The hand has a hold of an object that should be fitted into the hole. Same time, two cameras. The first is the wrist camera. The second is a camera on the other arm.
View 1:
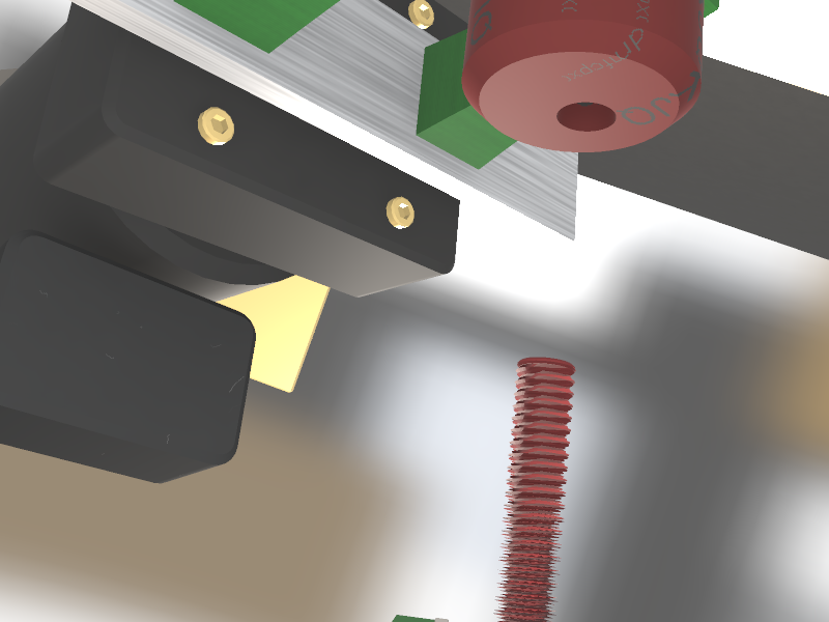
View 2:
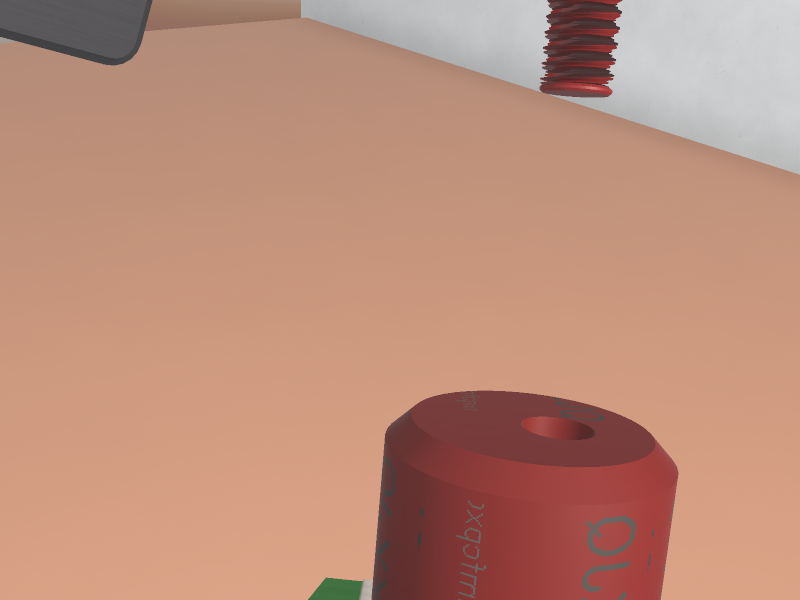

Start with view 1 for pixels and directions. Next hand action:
Shift the object 2.1 mm right and 0.7 mm away from the camera. Then guide it straight in.
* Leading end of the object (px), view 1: x=546, y=363
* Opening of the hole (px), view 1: x=586, y=117
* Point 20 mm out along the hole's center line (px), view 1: x=573, y=290
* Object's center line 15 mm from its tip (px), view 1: x=533, y=516
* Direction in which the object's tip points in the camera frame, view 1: [0.12, -0.95, 0.28]
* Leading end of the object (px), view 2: x=575, y=94
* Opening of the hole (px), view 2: x=558, y=427
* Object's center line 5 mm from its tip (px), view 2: x=582, y=29
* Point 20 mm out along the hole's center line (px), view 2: x=584, y=196
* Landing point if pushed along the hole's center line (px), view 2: x=537, y=429
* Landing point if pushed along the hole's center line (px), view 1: x=566, y=113
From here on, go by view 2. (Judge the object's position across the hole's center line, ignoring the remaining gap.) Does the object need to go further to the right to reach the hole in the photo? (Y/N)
Y
